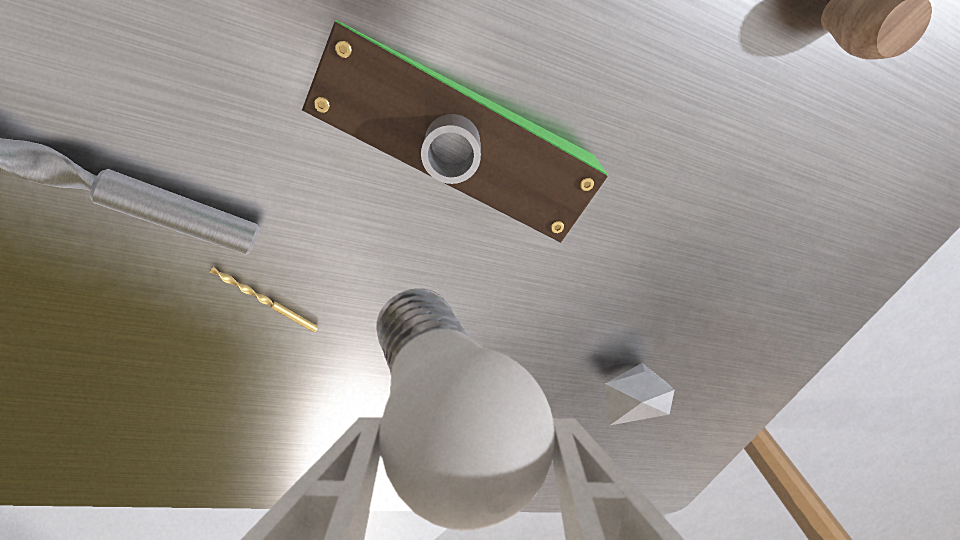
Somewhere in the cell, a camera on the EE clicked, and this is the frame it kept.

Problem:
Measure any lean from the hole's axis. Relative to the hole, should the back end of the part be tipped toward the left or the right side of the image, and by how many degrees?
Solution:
Toward the left side, 19.4 degrees
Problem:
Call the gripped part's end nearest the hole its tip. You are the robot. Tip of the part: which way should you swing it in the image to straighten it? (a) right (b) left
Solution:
a
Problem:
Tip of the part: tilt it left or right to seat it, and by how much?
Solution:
Right by 19.4°
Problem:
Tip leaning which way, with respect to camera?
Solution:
Away from the camera.
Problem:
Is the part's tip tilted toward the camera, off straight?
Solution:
No.
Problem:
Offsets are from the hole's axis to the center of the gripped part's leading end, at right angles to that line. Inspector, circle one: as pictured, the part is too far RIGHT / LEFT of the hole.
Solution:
Left
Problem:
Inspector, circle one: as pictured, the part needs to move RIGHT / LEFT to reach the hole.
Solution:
Right
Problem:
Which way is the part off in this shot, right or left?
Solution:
It's off to the left.
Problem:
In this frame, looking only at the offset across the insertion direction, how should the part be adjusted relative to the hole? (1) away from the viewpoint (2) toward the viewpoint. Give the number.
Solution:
2
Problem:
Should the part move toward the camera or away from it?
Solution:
toward
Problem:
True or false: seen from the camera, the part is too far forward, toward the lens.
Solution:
False
